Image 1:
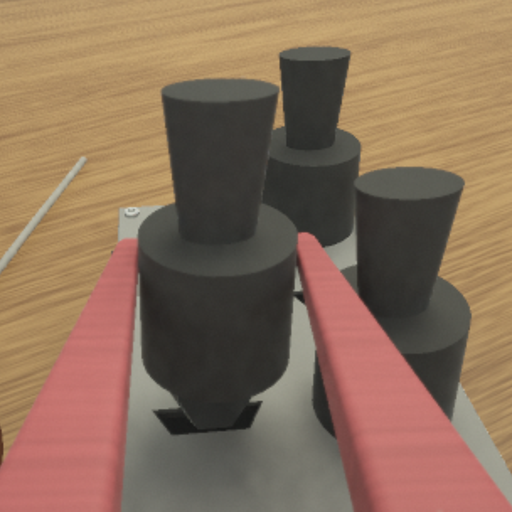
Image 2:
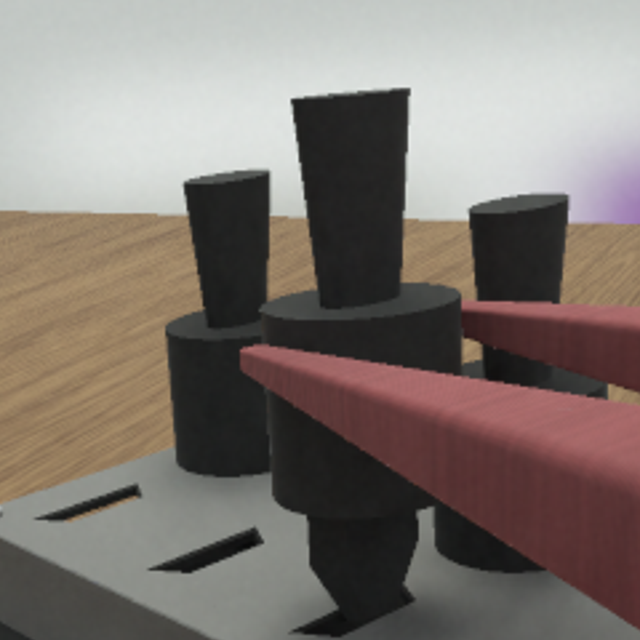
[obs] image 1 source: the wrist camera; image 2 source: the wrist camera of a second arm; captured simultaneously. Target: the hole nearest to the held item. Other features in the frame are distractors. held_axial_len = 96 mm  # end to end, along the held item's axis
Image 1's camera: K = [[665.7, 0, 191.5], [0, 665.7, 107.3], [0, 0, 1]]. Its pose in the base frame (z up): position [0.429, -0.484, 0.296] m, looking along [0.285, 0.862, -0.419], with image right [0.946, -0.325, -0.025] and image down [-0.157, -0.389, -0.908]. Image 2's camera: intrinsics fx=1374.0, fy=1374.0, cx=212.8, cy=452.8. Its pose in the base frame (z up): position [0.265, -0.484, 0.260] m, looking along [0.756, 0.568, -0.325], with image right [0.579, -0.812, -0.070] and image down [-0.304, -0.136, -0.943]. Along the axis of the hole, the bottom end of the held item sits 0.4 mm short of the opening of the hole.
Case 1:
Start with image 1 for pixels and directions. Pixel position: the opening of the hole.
[209, 418]
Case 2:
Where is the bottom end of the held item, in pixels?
[214, 424]
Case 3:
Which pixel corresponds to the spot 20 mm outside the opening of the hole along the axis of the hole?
[208, 363]
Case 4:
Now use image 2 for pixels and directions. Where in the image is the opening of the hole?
[362, 611]
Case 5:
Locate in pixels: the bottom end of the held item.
[374, 611]
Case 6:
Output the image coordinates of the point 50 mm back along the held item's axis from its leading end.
[363, 356]
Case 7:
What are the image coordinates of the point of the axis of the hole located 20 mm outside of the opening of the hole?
[358, 515]
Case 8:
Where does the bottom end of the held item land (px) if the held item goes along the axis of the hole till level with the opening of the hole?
[374, 613]
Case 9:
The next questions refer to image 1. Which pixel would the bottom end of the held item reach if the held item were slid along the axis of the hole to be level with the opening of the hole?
[214, 425]
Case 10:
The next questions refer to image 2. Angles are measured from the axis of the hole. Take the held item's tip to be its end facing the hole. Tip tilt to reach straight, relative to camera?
3° away from the camera.
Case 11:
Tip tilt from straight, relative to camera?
3° toward the camera.
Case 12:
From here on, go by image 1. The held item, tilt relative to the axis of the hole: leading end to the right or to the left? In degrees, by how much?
Left, 2°
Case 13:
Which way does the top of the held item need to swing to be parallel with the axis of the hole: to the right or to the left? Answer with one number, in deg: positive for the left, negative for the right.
+2
